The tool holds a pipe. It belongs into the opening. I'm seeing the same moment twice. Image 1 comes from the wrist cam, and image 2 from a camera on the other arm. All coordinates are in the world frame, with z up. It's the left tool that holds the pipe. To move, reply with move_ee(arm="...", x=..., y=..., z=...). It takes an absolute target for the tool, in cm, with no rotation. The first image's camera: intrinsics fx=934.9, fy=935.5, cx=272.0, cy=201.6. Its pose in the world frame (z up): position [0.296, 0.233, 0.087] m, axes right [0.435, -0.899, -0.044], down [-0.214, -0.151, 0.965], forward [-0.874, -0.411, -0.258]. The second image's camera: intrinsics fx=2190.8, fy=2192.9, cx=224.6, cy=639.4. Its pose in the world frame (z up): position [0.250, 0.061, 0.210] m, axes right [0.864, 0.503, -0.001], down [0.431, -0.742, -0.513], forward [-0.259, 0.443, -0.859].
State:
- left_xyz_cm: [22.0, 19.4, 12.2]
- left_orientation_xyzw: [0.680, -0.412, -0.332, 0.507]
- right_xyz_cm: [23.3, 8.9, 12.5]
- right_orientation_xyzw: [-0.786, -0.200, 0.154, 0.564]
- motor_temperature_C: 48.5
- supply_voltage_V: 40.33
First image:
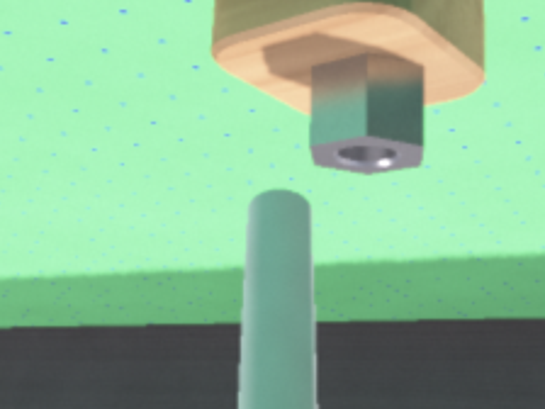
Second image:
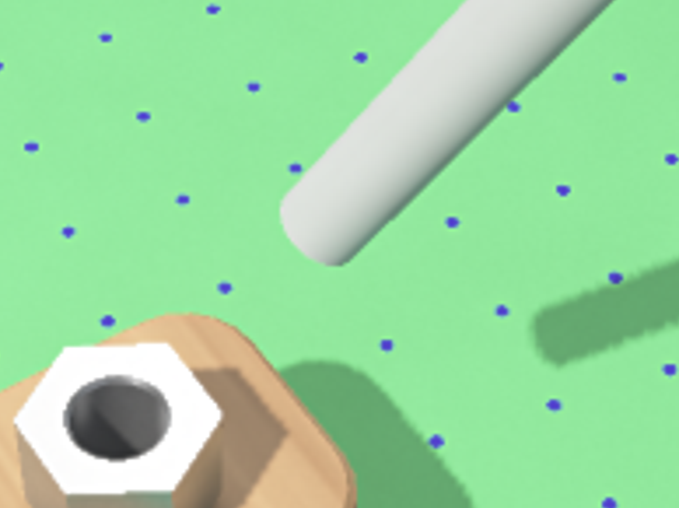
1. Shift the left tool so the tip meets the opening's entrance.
move_ee(arm="left", x=20.9, y=17.5, z=10.8)

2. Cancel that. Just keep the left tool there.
move_ee(arm="left", x=22.0, y=19.4, z=12.2)
